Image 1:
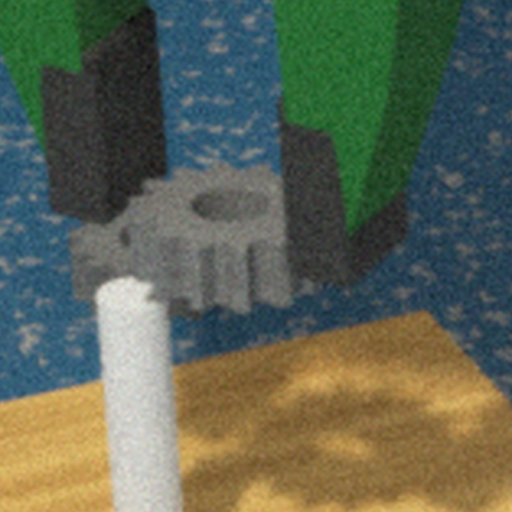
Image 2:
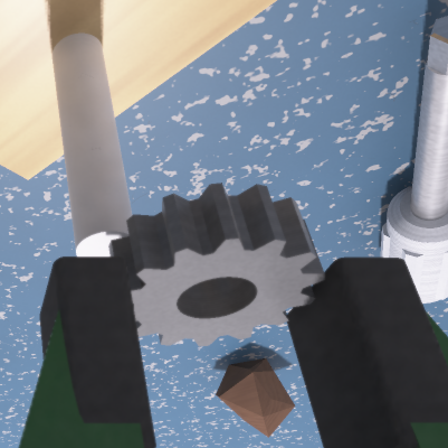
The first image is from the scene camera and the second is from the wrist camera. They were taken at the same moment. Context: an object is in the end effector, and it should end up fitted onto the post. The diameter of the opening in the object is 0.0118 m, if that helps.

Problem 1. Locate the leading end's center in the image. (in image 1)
(233, 266)
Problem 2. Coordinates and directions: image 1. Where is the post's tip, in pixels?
(131, 294)
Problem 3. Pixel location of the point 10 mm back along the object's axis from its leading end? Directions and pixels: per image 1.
(230, 205)
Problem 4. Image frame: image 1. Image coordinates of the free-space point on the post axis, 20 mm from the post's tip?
(122, 175)
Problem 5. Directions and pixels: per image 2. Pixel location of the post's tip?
(106, 248)
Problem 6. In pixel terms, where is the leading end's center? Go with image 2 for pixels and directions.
(202, 245)
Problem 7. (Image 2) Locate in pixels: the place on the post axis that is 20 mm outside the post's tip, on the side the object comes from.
(122, 353)
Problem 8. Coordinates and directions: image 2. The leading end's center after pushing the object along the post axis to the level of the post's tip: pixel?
(197, 223)
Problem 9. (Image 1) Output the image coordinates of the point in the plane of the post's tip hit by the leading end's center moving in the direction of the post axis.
(235, 293)
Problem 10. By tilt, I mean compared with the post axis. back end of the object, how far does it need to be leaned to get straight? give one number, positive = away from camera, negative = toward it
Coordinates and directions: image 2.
+3°
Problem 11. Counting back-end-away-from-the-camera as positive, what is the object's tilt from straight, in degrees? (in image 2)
-3 degrees
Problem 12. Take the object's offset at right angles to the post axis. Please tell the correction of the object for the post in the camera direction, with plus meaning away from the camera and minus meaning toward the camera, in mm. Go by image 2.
+2.5 mm
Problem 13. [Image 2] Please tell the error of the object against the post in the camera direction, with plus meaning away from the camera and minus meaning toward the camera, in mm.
-2.5 mm
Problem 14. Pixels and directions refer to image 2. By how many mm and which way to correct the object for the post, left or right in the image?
15.2 mm left
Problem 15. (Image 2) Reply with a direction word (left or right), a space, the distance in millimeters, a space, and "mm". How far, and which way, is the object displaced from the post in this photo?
right 15.2 mm
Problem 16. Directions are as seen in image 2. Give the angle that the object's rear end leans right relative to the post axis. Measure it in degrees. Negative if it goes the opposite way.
1
